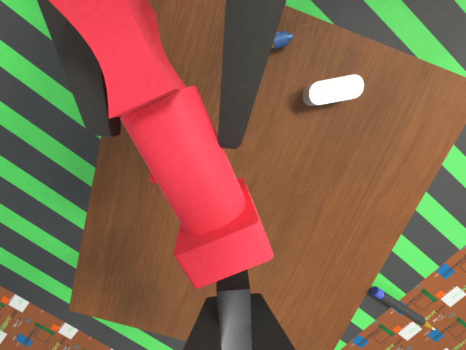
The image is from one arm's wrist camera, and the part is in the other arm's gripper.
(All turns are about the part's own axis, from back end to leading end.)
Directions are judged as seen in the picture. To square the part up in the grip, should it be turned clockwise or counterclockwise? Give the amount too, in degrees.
Clockwise, 8°
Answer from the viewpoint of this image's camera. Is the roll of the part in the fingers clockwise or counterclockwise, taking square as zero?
Counterclockwise
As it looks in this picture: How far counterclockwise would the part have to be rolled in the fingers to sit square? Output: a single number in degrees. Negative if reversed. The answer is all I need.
-8
